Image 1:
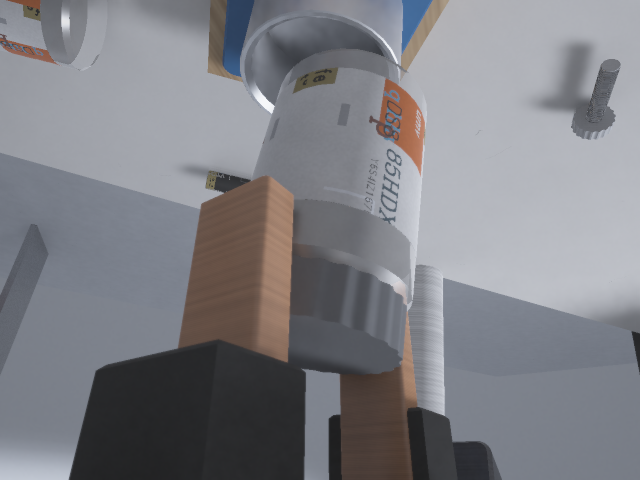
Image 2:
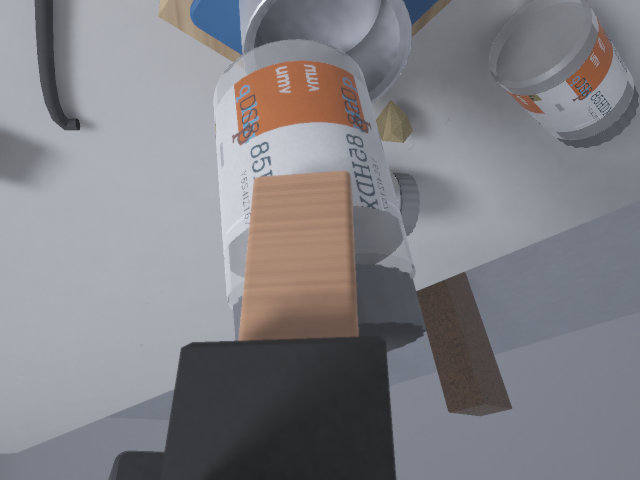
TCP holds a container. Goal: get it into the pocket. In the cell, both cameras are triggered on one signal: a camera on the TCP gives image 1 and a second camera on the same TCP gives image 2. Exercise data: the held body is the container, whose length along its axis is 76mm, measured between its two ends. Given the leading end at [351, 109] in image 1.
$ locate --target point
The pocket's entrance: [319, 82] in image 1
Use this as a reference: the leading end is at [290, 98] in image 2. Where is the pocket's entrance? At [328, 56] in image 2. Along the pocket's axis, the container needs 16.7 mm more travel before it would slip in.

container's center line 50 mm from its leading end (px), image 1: [324, 248]
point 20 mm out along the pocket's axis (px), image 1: [312, 128]
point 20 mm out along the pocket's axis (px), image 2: [338, 99]
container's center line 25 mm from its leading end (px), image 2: [301, 166]
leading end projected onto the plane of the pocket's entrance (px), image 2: [285, 62]
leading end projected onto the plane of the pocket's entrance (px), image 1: [355, 69]
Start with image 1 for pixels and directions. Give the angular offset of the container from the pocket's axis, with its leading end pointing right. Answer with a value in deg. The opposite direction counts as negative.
4
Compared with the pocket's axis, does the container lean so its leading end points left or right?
right
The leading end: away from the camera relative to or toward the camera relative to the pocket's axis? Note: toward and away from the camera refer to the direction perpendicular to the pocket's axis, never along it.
toward
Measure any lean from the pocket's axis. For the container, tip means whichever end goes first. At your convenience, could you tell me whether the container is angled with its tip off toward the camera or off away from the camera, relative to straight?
Away
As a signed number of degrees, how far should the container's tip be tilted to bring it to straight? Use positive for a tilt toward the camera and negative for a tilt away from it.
+5°
